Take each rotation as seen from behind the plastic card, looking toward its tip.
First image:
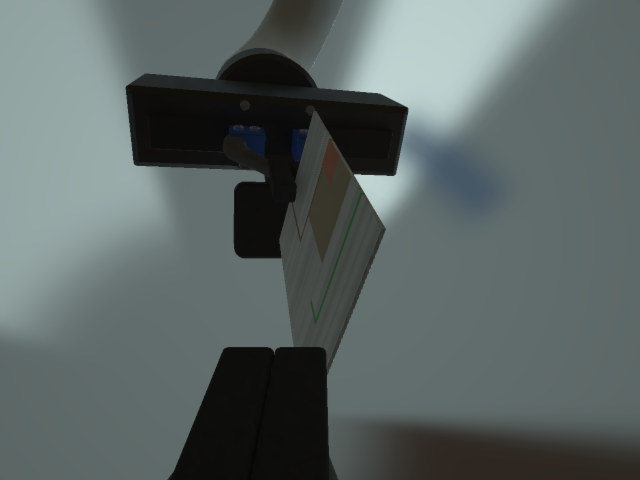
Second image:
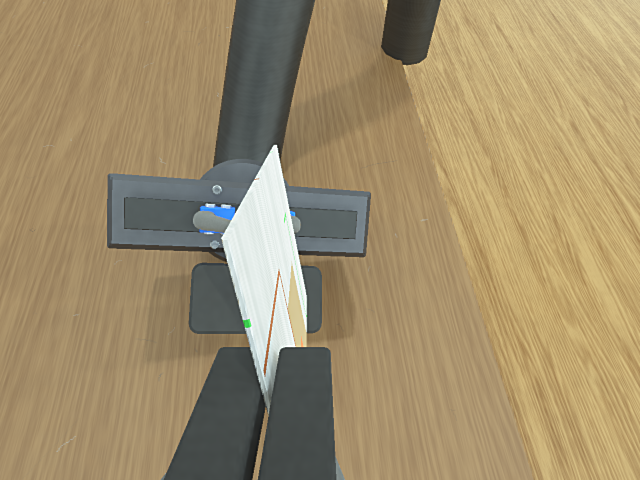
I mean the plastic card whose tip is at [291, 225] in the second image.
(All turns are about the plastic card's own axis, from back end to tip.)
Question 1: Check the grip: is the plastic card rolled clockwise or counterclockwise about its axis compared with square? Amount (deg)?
9° counterclockwise
